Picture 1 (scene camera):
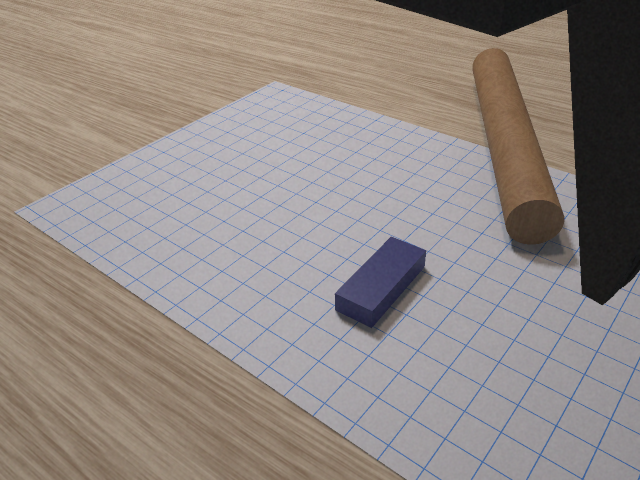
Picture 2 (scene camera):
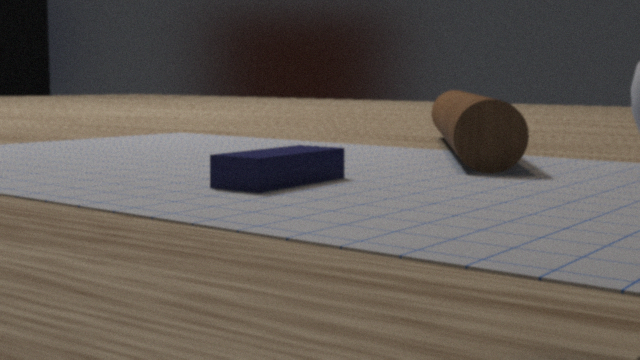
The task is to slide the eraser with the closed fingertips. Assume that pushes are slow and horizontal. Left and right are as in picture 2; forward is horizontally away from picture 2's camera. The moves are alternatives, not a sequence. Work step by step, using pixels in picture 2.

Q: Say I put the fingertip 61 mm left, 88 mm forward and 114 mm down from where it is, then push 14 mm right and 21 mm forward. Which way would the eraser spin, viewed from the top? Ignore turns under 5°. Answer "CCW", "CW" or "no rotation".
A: Center of mass: [280, 166]
Path: [194, 176] to [244, 169]
The line of the push goes through the center of mass.
That leaves almost no lever to turn it.
Answer: no rotation

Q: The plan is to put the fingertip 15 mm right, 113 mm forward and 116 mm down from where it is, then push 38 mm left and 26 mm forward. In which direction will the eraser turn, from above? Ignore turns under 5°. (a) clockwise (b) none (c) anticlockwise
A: Center of mass: [280, 166]
Path: [424, 176] to [315, 167]
Looking along the push, its line passes 17 mm right of the center of mass.
Pushing on the right turns it counterclockwise.
Answer: c

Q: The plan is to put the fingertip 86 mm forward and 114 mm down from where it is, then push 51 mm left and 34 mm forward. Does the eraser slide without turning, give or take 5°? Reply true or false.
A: Center of mass: [280, 166]
Path: [388, 179] to [238, 166]
Looking along the push, its line passes 13 mm left of the center of mass.
Pushing on the left turns it clockwise.
Answer: false
